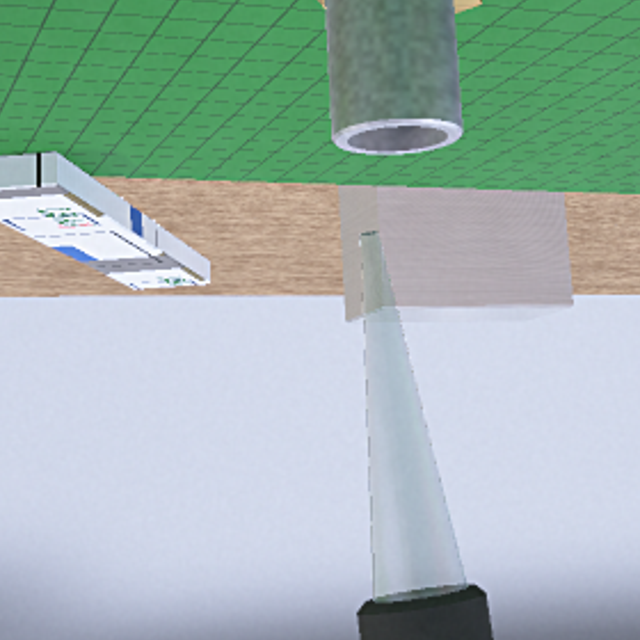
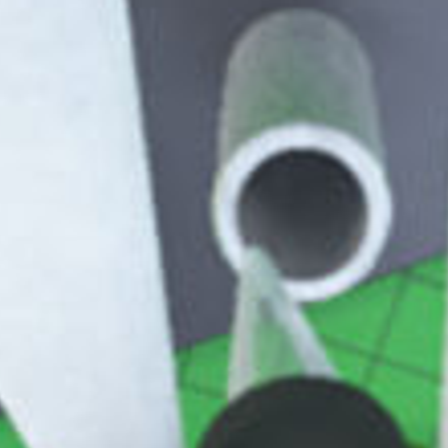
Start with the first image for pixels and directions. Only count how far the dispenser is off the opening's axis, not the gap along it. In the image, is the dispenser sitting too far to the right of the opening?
No
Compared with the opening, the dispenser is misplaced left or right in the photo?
Left
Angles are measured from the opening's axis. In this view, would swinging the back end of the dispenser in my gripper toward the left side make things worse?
No
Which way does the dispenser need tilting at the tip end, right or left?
Right
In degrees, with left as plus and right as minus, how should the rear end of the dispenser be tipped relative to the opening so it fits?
+5°
